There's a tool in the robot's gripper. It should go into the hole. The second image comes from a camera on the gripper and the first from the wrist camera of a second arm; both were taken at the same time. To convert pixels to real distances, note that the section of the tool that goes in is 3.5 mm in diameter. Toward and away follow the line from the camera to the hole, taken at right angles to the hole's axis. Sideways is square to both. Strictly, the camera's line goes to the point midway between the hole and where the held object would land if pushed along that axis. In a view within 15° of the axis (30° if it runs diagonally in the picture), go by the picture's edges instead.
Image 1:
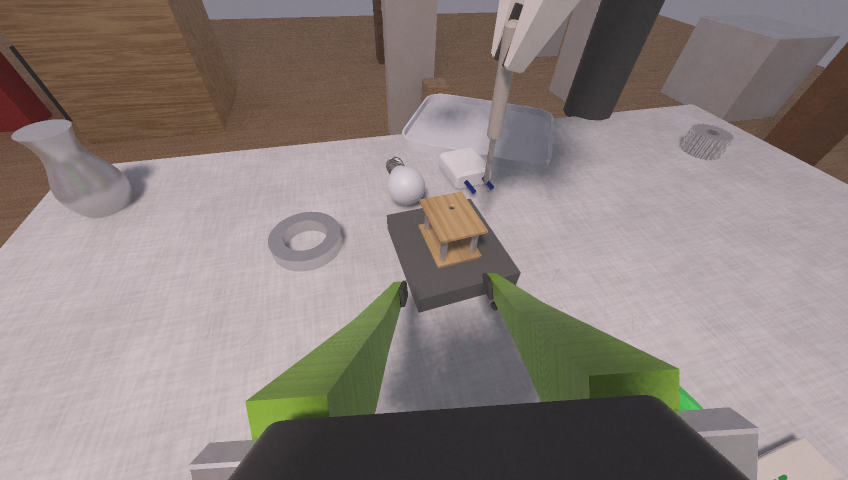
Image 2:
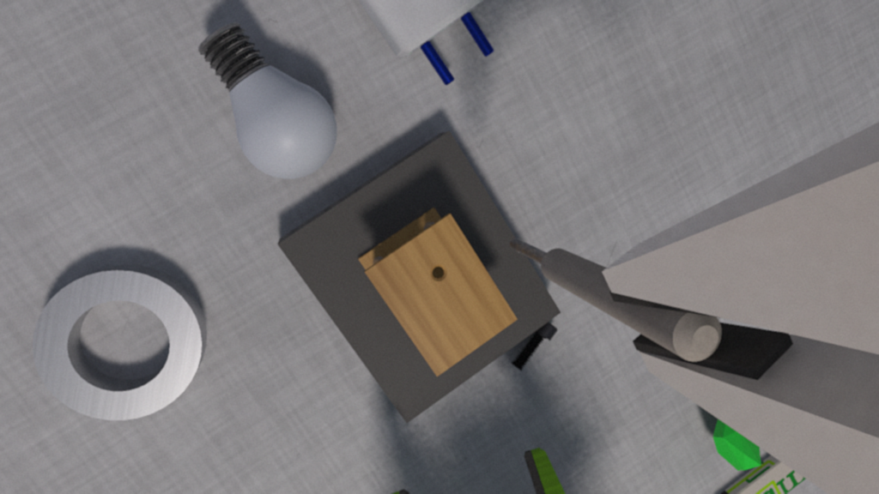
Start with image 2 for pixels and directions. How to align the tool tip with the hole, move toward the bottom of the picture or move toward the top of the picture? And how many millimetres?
20 mm down

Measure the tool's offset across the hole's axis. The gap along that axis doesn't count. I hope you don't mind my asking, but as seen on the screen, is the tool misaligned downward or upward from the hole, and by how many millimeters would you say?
Upward, 20 mm

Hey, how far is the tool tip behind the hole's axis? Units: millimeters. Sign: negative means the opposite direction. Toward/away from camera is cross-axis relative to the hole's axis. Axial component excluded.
11

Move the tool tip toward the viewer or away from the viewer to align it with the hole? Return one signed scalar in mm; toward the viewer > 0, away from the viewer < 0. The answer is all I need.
11

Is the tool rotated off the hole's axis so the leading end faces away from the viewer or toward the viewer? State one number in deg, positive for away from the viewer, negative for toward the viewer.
1
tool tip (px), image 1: [484, 185]
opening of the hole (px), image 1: [451, 206]
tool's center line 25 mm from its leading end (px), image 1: [490, 154]
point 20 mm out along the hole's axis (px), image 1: [454, 183]
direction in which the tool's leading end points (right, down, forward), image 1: [0.00, 0.68, 0.73]
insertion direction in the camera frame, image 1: [-0.03, 0.69, 0.72]
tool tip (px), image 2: [510, 241]
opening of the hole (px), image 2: [438, 272]
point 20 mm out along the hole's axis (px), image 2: [453, 285]
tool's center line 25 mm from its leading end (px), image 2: [538, 255]
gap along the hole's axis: 14 mm
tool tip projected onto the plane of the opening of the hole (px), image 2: [496, 235]
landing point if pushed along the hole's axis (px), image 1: [481, 201]
